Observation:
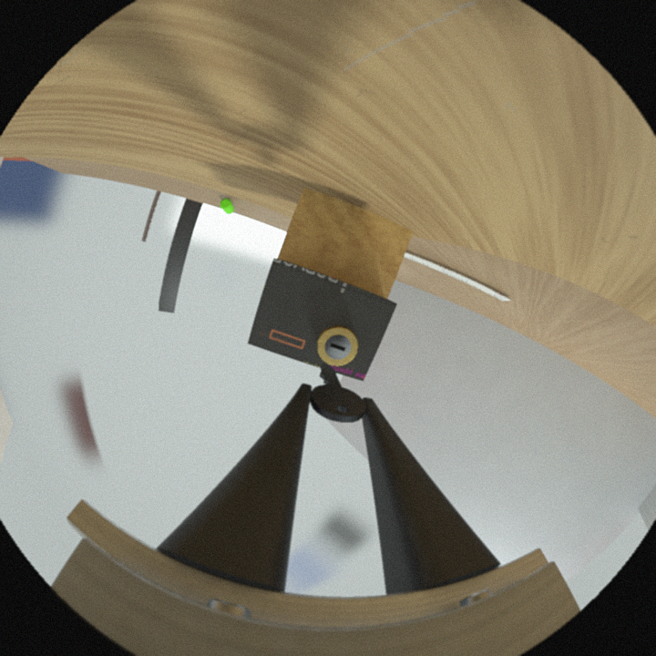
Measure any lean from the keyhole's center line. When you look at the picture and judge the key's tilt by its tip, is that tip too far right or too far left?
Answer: The tip is too far left.
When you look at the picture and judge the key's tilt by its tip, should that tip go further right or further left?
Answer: The tip should go further right.
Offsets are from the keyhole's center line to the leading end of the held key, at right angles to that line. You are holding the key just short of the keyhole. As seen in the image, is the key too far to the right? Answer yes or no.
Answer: No
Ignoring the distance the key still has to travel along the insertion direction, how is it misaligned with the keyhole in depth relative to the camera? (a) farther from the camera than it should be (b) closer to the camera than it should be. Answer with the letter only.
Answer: a
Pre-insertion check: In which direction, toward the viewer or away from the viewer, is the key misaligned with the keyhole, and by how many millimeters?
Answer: Away from the viewer, 4.1 mm
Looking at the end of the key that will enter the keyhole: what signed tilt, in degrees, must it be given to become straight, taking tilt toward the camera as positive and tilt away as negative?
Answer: -3.3°
